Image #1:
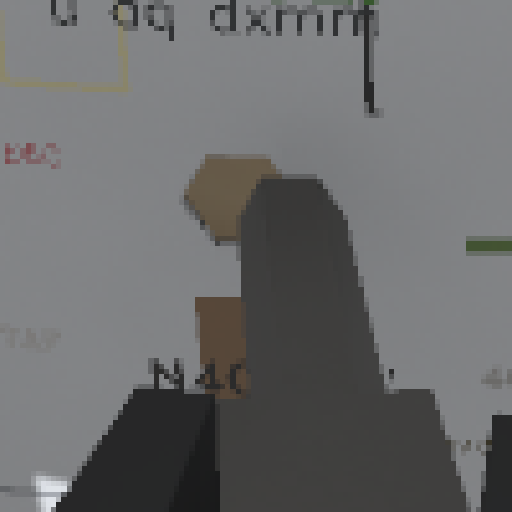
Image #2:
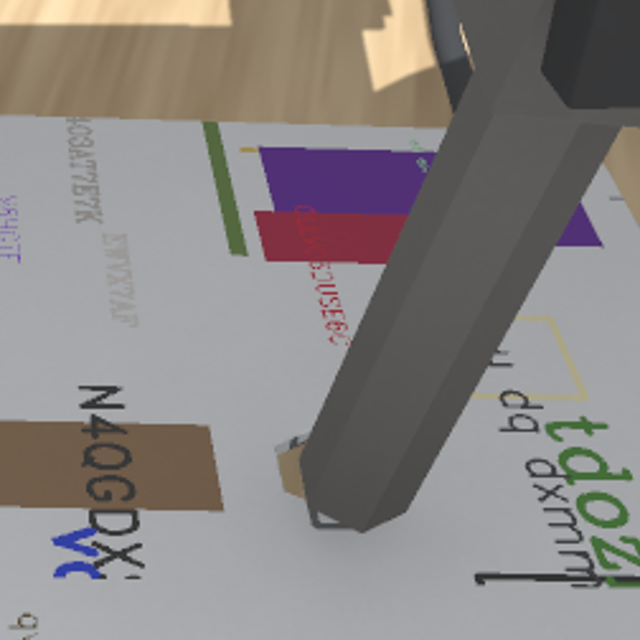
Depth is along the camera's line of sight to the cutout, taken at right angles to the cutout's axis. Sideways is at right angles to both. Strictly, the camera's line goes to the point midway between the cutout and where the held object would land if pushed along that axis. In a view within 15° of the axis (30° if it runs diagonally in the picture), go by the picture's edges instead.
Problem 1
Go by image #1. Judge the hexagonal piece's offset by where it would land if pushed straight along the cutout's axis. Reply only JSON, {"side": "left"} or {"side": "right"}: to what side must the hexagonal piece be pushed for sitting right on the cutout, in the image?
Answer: {"side": "left"}

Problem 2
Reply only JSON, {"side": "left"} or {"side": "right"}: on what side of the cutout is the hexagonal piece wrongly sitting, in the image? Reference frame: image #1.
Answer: {"side": "right"}

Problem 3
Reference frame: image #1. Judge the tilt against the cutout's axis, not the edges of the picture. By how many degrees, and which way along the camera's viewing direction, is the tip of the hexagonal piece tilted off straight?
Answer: 6° away from the camera

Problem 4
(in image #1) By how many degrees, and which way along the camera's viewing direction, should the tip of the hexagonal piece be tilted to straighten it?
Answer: 6° toward the camera

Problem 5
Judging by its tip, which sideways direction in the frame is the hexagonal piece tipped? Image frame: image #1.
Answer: Left

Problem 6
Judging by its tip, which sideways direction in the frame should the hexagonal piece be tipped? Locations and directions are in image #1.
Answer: Right
